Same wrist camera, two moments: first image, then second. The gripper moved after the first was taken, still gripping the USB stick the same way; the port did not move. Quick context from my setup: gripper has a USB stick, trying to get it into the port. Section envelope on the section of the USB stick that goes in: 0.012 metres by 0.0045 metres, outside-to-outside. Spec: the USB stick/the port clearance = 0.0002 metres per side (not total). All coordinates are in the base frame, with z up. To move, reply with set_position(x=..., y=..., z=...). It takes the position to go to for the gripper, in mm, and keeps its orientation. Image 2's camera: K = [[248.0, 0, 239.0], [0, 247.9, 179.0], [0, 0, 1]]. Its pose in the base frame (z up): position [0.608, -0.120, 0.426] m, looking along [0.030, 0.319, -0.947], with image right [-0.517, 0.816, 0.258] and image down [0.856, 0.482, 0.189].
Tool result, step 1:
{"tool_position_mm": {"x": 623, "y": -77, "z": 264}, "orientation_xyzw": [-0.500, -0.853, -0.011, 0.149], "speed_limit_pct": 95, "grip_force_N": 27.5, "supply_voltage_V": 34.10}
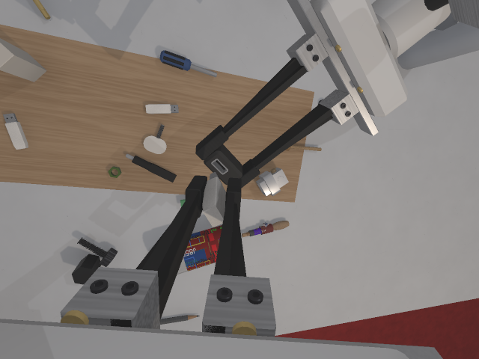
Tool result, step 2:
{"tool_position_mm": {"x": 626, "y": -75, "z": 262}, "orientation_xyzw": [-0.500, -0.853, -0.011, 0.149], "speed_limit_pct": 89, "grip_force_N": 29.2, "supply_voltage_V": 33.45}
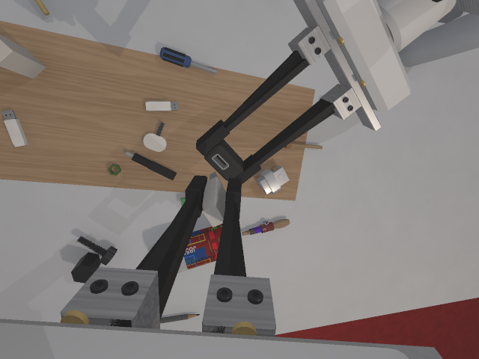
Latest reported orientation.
[-0.500, -0.853, -0.011, 0.149]
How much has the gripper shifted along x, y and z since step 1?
{"x": 3, "y": 2, "z": -2}
